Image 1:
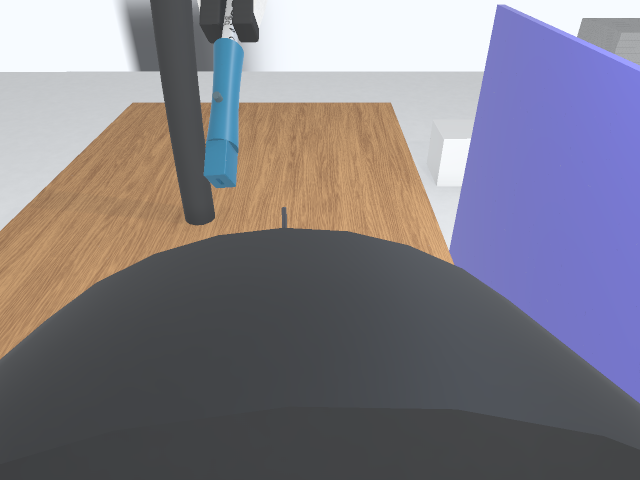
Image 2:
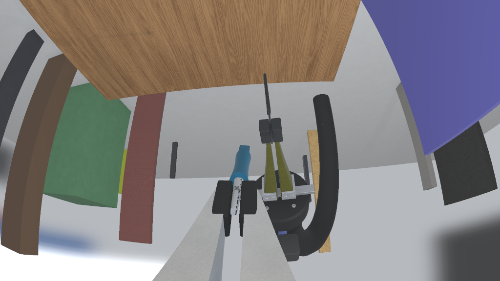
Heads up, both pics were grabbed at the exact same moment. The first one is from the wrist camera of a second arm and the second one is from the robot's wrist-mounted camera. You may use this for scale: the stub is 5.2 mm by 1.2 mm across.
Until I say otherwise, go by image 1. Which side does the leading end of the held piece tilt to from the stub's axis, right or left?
left

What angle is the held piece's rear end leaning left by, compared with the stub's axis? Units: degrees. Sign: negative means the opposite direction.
-3

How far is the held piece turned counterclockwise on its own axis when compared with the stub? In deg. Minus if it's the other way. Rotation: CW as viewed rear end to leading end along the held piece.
-6

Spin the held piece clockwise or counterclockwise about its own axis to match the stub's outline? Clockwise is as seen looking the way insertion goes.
counterclockwise

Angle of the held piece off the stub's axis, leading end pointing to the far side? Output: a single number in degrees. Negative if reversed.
-21

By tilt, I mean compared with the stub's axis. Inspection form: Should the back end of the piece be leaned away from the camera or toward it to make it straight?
The back end should be leaned 21° toward the camera.
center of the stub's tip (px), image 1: [284, 207]
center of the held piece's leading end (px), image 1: [220, 181]
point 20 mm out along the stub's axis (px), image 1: [283, 153]
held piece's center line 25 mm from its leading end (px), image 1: [224, 122]
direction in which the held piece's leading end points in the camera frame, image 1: [0.00, 0.96, -0.28]
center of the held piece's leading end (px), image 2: [244, 152]
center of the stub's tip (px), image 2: [272, 141]
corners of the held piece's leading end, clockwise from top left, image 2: [239, 144], [250, 145], [248, 159], [238, 158]
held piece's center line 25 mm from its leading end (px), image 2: [242, 163]
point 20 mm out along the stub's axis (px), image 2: [273, 157]
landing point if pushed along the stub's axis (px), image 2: [244, 145]
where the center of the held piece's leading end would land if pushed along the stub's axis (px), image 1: [220, 207]

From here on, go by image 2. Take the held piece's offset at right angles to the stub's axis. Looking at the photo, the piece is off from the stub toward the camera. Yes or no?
No
